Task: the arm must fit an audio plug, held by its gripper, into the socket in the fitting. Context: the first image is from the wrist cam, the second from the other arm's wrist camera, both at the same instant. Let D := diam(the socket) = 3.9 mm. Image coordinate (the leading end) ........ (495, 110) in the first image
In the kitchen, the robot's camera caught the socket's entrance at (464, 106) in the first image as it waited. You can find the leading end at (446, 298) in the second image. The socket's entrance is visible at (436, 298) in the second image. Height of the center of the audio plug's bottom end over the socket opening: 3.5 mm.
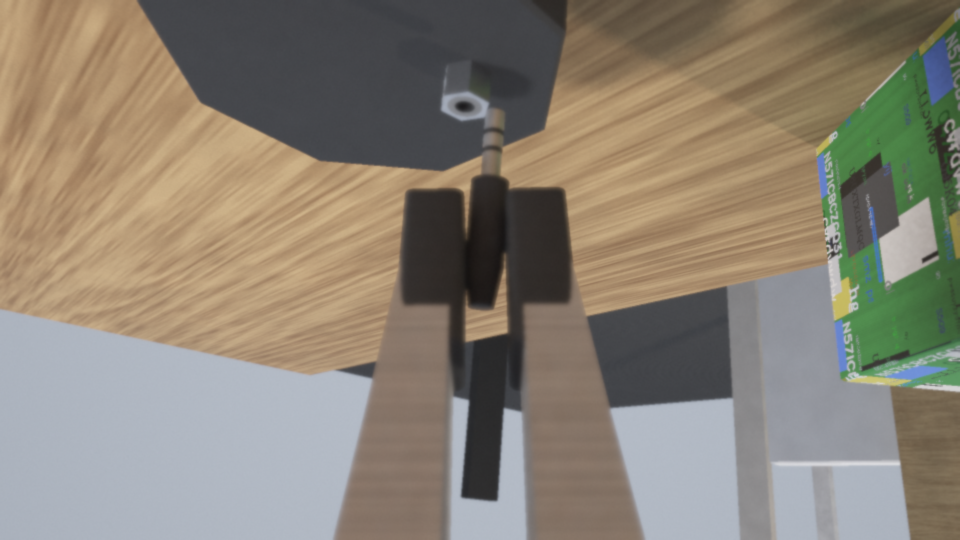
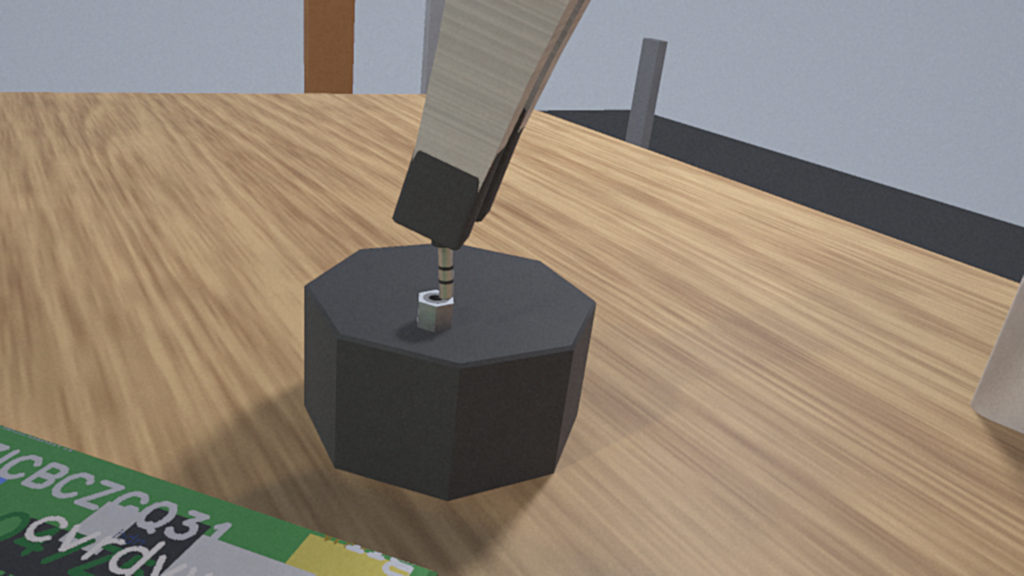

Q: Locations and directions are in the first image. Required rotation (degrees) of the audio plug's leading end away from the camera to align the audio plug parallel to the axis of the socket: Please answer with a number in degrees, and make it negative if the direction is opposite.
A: 5
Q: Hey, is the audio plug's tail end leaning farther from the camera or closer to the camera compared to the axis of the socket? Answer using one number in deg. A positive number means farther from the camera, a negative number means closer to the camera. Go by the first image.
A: 5
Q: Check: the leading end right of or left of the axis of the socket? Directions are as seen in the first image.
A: Right
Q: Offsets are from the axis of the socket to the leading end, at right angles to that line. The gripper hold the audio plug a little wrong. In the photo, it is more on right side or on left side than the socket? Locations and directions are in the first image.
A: Right side
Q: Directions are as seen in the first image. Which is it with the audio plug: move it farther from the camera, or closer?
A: Move it farther from the camera, 4.9 mm.
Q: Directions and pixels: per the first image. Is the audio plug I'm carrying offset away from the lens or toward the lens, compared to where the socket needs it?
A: It's offset toward the lens.
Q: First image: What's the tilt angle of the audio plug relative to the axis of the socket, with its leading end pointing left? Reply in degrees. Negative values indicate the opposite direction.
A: 1
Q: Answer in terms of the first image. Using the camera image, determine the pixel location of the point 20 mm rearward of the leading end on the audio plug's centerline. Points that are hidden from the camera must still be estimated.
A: (487, 213)
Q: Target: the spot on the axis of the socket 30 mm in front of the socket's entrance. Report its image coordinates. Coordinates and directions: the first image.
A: (449, 251)
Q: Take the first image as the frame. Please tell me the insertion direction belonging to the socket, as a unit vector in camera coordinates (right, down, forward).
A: [0.08, -0.93, 0.35]
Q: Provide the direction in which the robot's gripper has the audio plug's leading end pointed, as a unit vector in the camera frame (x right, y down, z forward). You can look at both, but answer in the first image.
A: [0.07, -0.96, 0.26]
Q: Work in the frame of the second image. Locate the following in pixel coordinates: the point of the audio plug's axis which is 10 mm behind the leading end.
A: (445, 259)
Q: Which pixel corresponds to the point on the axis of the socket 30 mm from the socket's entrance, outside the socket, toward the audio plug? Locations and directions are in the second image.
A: (444, 183)
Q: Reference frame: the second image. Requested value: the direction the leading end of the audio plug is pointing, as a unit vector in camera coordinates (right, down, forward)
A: [-0.02, 0.92, 0.38]
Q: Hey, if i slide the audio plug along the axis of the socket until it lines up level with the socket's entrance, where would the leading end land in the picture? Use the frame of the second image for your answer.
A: (445, 311)
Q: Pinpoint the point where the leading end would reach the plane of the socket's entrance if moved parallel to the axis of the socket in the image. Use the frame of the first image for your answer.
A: (496, 94)
